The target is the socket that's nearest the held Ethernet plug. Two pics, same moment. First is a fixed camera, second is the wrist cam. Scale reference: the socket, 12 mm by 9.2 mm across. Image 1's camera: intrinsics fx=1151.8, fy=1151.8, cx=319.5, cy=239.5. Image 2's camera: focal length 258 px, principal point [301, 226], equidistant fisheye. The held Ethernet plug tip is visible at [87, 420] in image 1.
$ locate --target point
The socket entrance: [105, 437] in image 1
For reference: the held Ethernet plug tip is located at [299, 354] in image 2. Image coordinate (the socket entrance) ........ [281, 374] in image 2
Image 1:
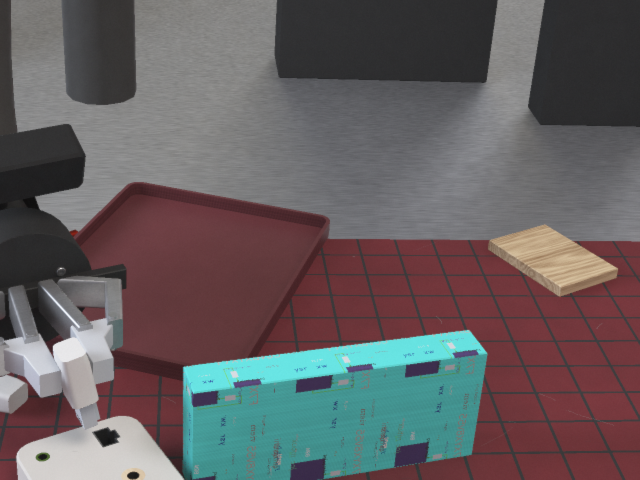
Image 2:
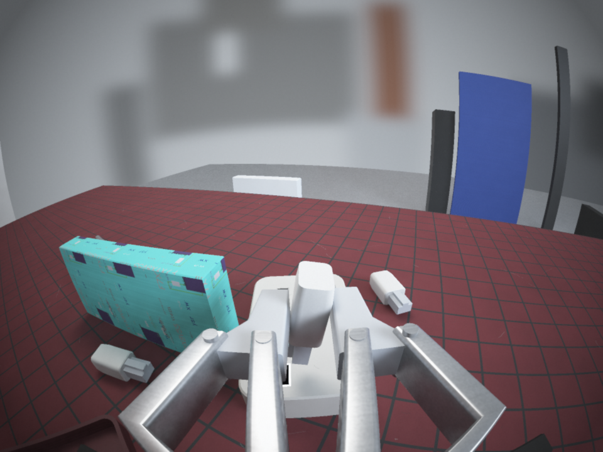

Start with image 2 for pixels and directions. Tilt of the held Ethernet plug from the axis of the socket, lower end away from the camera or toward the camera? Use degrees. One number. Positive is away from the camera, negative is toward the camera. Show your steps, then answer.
Lower end at [299, 354]
30 mm back along its center line: [310, 302]
If it were straight, that would be at [296, 301]
The difference has a component of 1.7 px toward the camera
At about 1.76 px/mm, that's 1.7 / 1.76 = 1.0 mm
Its top leans asin(1.0 / 30) = 2° that way, so its lower end points away from the camera
Final answer: 2
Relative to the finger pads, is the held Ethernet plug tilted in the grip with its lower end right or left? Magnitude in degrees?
Left, 10°
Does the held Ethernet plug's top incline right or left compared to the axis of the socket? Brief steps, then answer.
Lower end at [299, 354]
30 mm back along its center line: [310, 302]
If it were straight, that would be at [296, 301]
The difference has a component of 13.6 px right
At about 2.8 px/mm, that's 13.6 / 2.8 = 4.9 mm
Its top leans asin(4.9 / 30) = 9° that way, so its lower end points left
Final answer: Right
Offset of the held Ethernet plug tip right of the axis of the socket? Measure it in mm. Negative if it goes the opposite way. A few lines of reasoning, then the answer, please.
Lower end at [299, 354], socket at [281, 374]
Gap along the axis ≈ 13.7 mm
Pushed straight in, it lands at [301, 372]
Its miss has a component of 19.8 px right
Scale that way ≈ 2.17 px/mm
Offset = 19.8 / 2.17 = 9.1 mm
Final answer: 9.1
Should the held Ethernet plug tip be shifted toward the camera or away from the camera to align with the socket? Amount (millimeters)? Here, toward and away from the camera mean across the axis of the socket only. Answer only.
Toward, 0.5 mm
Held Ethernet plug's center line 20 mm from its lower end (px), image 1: [79, 387]
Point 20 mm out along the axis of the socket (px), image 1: [104, 403]
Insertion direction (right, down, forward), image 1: [-0.06, 0.88, 0.47]
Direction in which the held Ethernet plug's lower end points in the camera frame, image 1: [0.09, 0.84, 0.53]
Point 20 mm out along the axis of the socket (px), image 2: [277, 347]
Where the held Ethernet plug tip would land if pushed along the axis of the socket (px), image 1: [88, 444]
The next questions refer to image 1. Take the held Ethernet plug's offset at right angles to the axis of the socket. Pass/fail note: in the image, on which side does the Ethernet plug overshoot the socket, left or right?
Left
